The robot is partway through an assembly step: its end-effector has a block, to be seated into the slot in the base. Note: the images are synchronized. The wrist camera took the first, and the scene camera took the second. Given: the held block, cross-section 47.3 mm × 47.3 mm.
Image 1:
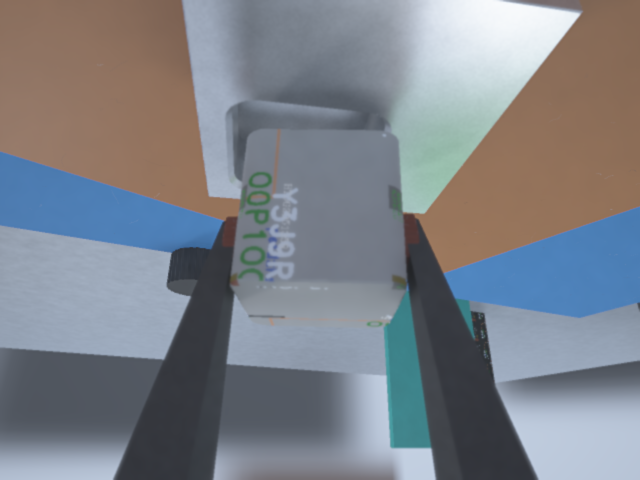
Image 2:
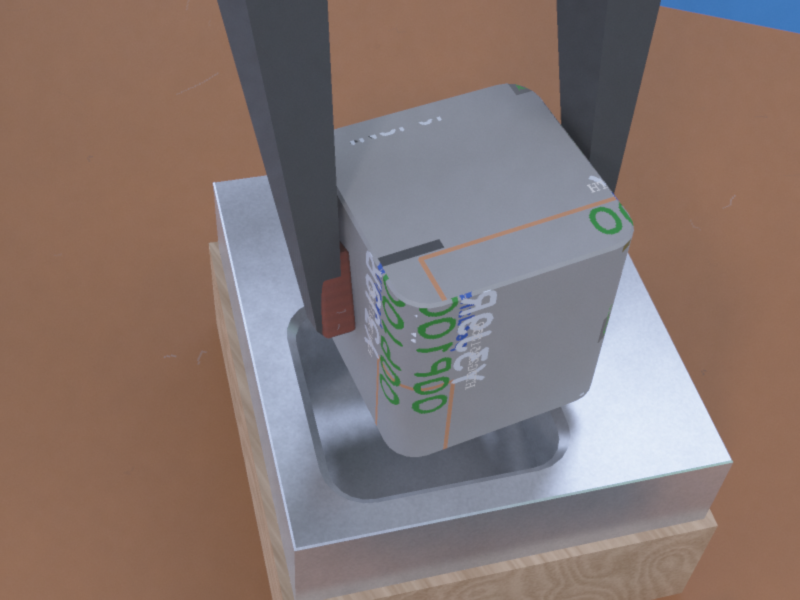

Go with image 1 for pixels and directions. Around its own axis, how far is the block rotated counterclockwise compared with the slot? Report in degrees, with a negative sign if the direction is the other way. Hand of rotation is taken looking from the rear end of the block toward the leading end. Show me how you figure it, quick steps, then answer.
Across its leading end, its midline runs from x=256, y=171 to x=389, y=173
Matched to the slot, that would run from x=256, y=164 to x=387, y=179
So it's rolled about 9° counterclockwise
=> 9

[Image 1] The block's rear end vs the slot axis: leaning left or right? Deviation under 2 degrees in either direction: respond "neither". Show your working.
Leading end at x=323, y=172
30 mm back along its center line: x=320, y=251
If it were straight, that would be at x=323, y=251
The difference has a component of 2.3 px left
At about 3.13 px/mm, that's 2.3 / 3.13 = 0.7 mm
Its rear end leans asin(0.7 / 30) = 1° that way, so its leading end points right
=> neither
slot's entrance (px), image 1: x=303, y=157
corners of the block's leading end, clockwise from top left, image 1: x=246, y=128, x=399, y=130, x=381, y=206, x=264, y=203
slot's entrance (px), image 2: x=424, y=380
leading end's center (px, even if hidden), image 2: x=453, y=343
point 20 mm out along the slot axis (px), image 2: x=432, y=323
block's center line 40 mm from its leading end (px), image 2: x=467, y=216
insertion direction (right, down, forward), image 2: [-0.06, 0.64, 0.77]
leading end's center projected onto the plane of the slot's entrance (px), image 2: x=449, y=364
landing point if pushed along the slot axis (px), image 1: x=323, y=154
